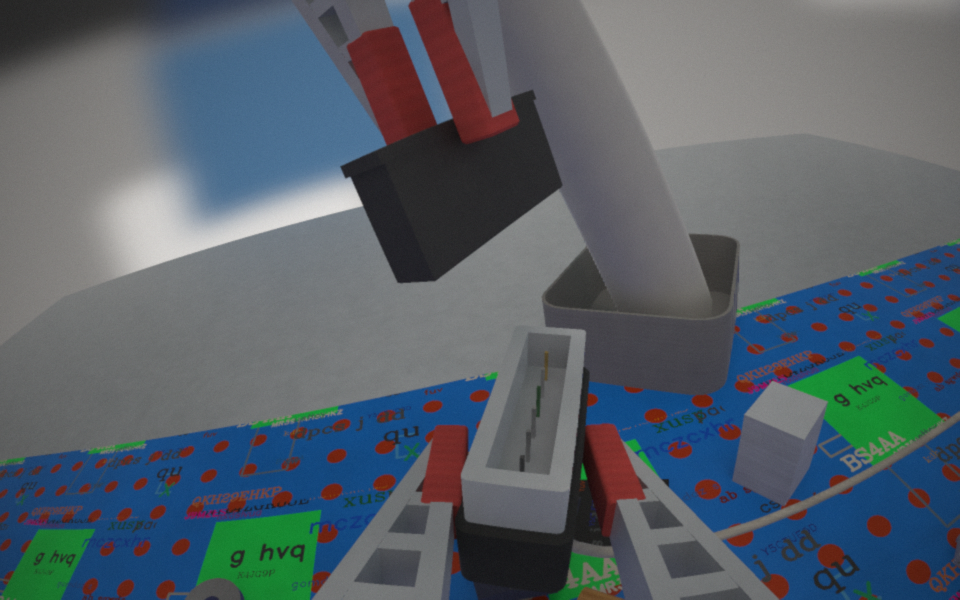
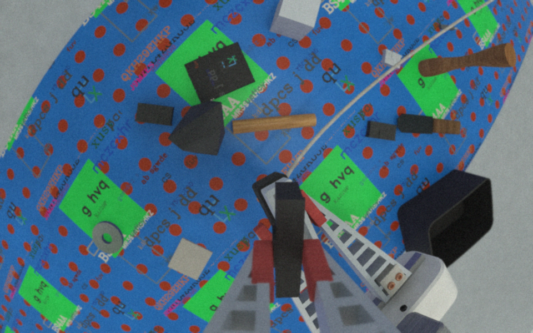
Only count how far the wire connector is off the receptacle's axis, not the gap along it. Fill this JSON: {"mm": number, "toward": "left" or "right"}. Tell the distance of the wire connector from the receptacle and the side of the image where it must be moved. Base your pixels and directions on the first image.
{"mm": 7.6, "toward": "right"}
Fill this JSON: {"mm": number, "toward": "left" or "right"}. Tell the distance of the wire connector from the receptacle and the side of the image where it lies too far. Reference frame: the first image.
{"mm": 7.6, "toward": "left"}
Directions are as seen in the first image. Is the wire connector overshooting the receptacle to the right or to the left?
left
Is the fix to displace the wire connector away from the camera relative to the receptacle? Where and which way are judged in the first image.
No
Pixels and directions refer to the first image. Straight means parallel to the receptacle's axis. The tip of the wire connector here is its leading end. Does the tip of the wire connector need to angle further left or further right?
Further left
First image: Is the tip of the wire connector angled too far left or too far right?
Too far right
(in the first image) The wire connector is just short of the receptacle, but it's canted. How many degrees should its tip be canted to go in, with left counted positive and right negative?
+18.5°
